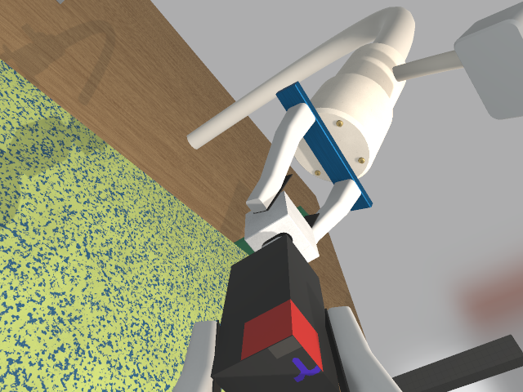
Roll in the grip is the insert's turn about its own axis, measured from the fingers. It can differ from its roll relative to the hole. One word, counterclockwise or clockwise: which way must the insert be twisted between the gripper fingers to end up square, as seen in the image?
clockwise

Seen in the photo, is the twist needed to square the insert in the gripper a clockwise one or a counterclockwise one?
It's a clockwise twist.

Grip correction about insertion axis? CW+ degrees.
+28.8°

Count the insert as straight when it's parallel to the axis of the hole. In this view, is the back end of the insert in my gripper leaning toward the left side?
Yes

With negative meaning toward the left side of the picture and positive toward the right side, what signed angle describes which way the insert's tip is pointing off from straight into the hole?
+2.4°

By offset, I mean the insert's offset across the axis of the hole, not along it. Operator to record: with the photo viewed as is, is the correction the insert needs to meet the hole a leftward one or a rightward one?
Rightward

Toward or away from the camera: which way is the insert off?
Toward the camera

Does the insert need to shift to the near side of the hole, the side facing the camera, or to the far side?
far

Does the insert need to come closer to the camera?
No.

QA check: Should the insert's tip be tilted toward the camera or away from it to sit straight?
The tip should be tilted 3.1° toward the camera.

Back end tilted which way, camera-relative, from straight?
Toward the camera.

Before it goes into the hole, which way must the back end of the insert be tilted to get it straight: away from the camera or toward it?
The back end must be tilted 3.1° away from the camera.
